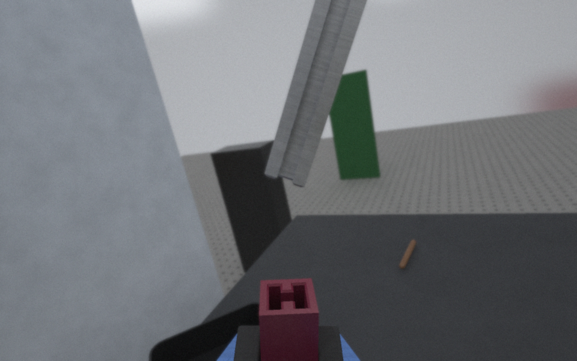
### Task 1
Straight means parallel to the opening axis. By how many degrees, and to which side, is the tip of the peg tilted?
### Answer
18° to the left
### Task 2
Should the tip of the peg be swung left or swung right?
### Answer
It should be swung right.
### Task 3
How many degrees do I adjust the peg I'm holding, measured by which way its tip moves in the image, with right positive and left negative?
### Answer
18°
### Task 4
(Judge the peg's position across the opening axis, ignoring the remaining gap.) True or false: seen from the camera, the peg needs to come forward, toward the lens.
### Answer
True
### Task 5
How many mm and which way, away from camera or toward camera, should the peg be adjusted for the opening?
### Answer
3.9 mm toward the camera.
